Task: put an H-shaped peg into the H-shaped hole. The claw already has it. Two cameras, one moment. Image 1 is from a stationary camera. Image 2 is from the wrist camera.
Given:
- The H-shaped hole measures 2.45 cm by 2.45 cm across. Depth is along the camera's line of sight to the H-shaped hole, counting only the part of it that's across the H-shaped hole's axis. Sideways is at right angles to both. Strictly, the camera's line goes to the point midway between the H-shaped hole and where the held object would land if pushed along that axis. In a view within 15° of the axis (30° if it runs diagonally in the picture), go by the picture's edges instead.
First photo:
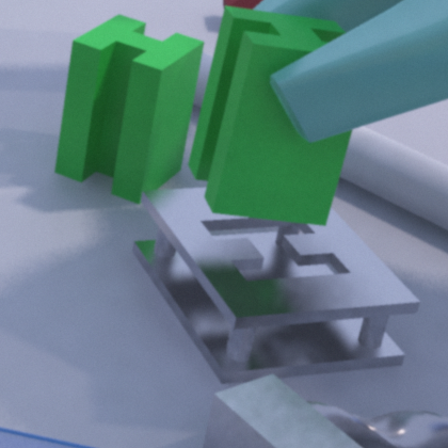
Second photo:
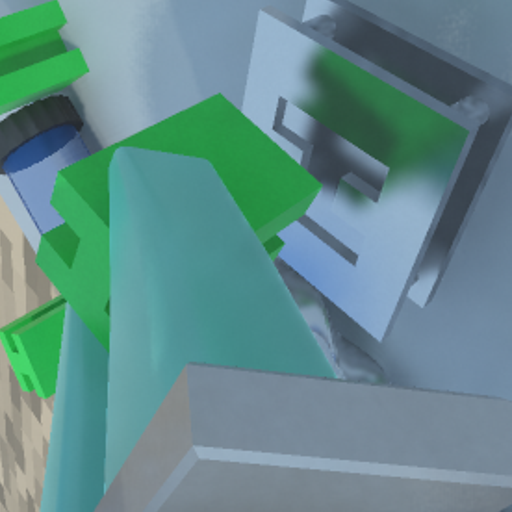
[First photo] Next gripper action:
Swing the H-shaped peg's rear end 2 degrees left and 5 degrees toward the camera, pivoting on its leading end. Twist it 12 degrees counterclockwise, as seen from its rear end. Move the H-shaped peg 6 mm right and 2 mm away from the camera. Then push it straight in.
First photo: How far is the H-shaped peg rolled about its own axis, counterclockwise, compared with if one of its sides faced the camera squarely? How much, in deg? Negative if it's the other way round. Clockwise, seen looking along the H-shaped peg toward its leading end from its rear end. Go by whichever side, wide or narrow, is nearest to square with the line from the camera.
20
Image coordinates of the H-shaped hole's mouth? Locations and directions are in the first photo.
(274, 246)
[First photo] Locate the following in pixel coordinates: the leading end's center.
(254, 194)
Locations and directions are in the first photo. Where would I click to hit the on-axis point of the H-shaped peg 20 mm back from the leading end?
(277, 107)
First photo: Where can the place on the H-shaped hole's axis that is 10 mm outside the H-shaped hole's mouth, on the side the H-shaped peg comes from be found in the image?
(283, 206)
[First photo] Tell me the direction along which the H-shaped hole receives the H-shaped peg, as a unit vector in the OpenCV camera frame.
[-0.12, 0.88, 0.46]
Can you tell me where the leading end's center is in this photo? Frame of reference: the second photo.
(245, 181)
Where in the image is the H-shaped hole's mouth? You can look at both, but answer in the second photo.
(317, 181)
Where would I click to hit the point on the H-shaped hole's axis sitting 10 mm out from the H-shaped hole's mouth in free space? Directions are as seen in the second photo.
(279, 203)
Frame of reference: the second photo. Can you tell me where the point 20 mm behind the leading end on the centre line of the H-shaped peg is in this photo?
(167, 229)
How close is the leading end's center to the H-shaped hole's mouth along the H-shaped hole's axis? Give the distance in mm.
12 mm
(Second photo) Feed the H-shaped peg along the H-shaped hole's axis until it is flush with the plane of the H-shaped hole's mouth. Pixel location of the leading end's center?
(291, 156)
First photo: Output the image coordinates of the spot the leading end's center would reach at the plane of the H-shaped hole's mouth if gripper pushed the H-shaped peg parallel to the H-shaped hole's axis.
(244, 244)
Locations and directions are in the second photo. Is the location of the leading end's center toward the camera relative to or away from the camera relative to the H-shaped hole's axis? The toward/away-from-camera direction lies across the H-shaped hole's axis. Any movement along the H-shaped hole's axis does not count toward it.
Away
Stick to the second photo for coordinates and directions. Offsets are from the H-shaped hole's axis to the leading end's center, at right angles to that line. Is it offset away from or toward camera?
Away
